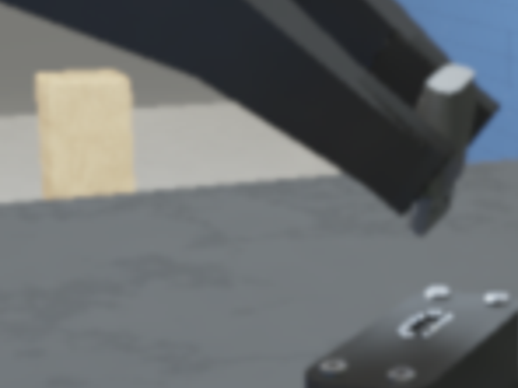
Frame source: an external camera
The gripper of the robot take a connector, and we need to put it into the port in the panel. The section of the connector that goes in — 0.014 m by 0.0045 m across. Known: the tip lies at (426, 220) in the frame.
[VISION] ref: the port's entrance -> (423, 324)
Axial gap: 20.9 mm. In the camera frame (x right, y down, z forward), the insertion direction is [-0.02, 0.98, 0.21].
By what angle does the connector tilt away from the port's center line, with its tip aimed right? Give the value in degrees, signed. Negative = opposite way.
-9

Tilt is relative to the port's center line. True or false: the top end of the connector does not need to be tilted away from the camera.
False

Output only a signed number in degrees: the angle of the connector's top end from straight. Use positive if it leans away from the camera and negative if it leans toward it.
-16

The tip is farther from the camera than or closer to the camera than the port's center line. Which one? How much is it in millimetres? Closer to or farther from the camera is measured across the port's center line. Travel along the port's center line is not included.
Hard to tell from this view: somewhere between 1.0 mm closer and 10.0 mm farther. A closer look or another angle would help.

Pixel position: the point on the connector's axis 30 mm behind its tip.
(450, 83)

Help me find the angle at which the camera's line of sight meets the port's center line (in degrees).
73°

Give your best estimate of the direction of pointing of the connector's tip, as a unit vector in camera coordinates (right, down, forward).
[-0.19, 0.87, 0.44]

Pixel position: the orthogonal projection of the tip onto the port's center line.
(423, 222)

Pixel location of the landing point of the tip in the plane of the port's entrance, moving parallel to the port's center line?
(427, 321)
